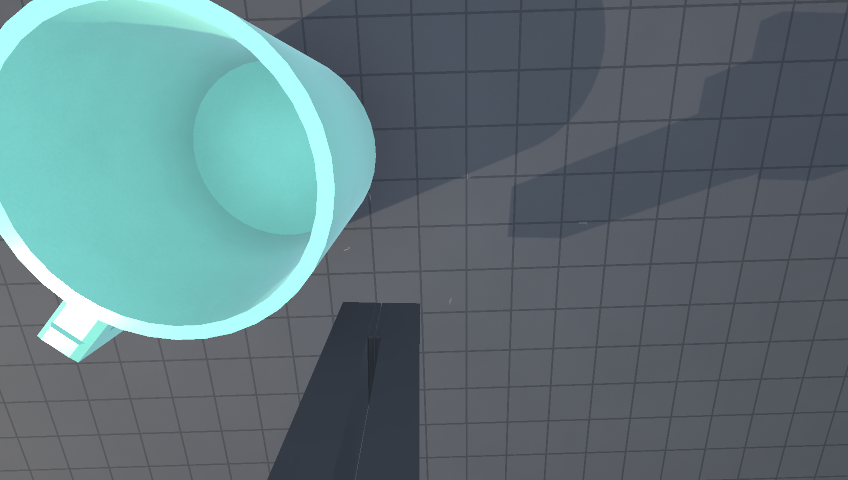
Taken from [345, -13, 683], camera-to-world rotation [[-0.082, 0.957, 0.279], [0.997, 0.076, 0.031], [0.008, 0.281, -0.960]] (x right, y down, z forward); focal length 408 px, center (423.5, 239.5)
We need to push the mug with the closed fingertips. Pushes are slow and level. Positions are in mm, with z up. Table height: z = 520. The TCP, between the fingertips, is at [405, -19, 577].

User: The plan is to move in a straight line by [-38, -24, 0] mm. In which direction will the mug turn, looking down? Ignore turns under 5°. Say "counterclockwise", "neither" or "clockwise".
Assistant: counterclockwise

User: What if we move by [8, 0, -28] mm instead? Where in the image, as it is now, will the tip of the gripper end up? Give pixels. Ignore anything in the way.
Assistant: [387, 314]

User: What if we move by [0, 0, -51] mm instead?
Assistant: [393, 271]

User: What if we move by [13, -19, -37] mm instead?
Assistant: [339, 310]

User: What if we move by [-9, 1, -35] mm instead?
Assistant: [395, 262]

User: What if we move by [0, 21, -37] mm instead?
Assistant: [446, 288]

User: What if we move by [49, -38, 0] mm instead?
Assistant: [254, 460]

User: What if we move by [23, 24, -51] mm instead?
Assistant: [446, 325]
